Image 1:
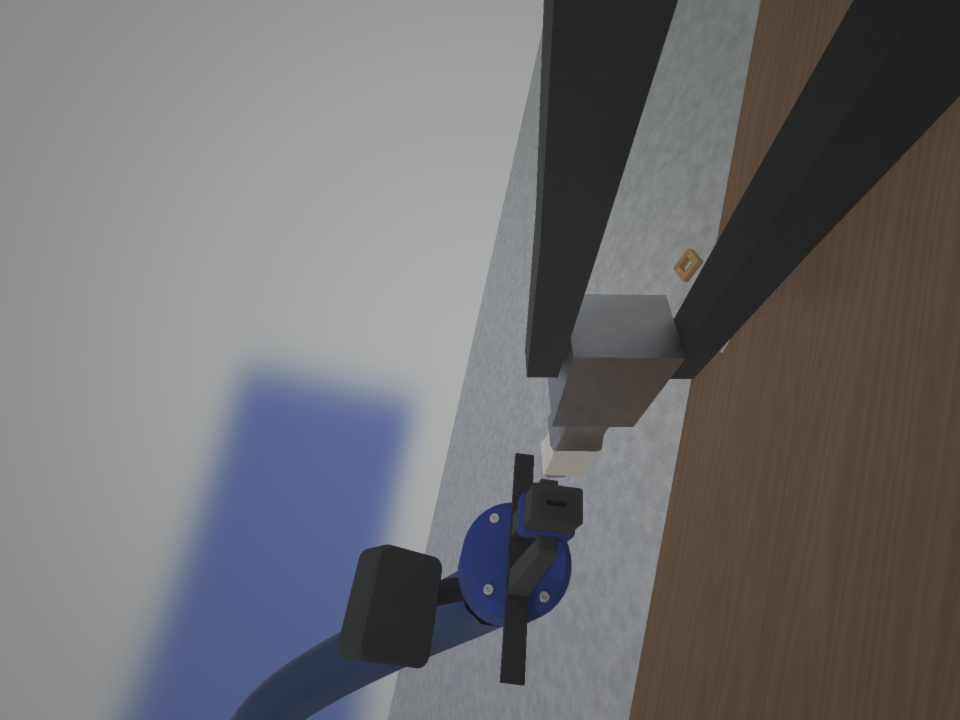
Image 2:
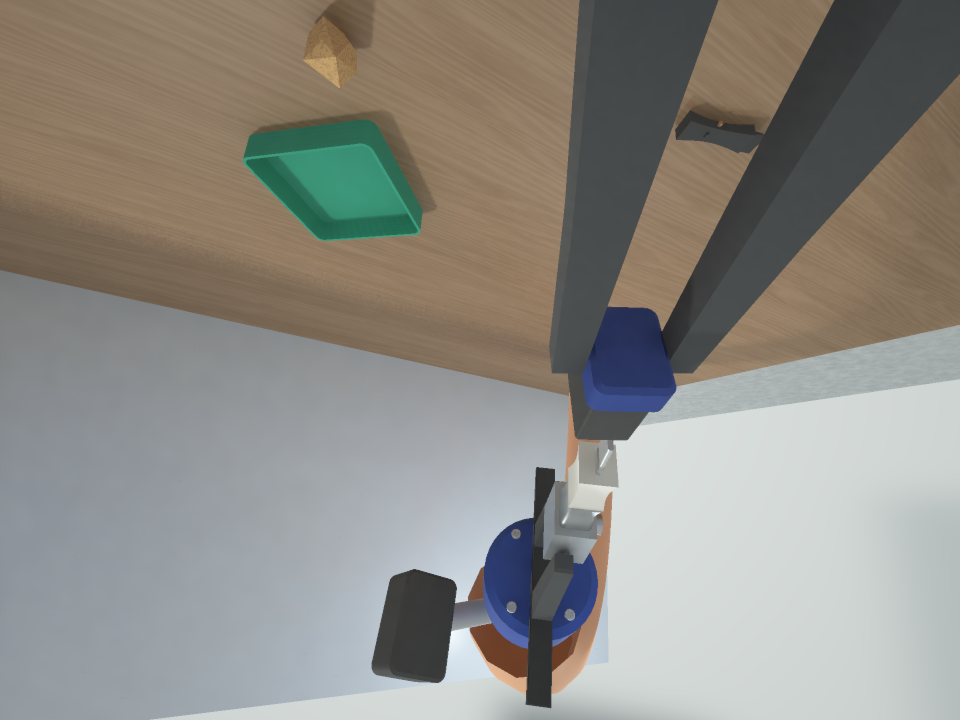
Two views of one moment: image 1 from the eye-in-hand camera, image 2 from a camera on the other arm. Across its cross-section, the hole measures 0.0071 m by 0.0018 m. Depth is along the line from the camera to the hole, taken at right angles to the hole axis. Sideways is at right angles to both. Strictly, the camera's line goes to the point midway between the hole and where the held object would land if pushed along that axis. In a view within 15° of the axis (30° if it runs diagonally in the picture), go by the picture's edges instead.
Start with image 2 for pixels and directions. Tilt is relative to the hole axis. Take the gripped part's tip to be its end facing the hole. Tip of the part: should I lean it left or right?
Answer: Right.

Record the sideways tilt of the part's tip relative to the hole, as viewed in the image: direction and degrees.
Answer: Left, 4°

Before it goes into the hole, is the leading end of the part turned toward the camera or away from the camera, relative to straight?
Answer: away

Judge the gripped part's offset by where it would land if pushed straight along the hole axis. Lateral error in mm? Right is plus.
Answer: 6.6 mm
